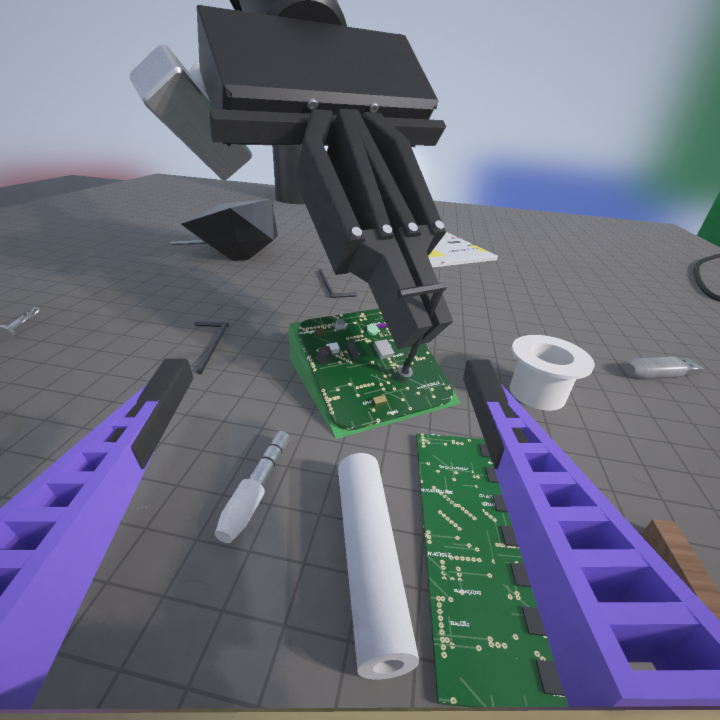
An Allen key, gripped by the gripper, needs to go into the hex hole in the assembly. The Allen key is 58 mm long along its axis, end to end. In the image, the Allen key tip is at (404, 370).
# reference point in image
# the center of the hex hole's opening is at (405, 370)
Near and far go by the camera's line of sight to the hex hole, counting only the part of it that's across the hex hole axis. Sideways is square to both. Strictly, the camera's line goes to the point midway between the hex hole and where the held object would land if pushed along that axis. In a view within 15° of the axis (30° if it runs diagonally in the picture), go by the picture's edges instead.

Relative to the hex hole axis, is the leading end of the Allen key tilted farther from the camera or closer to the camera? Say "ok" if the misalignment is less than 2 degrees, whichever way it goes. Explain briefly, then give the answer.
If it were straight, the Allen key would be seen about 41° from end-on
It's seen about 42° from end-on
Its tail end leans 42 - 41 = 1° farther from the camera, so its leading end points closer to the camera
=> ok
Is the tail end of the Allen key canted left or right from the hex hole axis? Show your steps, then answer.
Leading end at (404, 370)
50 mm back along its center line: (436, 297)
If it were straight, that would be at (439, 300)
The difference has a component of 3.9 px left
At about 2.42 px/mm, that's 3.9 / 2.42 = 1.6 mm
Its tail end leans asin(1.6 / 50) = 2° that way, so its leading end points right
=> Left
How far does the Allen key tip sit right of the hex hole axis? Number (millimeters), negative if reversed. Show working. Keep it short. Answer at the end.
Leading end at (404, 370), hex hole at (405, 370)
Gap along the axis ≈ 0.2 mm
Pushed straight in, it lands at (404, 371)
Its miss has a component of 1.0 px left
Scale that way ≈ 1.95 px/mm
Offset = 1.0 / 1.95 = 0.5 mm
=> -0.5
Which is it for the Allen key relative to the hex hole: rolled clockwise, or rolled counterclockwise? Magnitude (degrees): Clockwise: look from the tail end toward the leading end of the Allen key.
Unclear from this view: somewhere between 31 degrees clockwise and 13 degrees counterclockwise. A closer look or another angle would help.
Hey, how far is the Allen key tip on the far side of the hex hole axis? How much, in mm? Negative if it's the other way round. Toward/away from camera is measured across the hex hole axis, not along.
-0.5
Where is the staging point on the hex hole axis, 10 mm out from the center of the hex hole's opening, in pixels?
(411, 359)
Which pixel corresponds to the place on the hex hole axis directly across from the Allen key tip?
(405, 370)
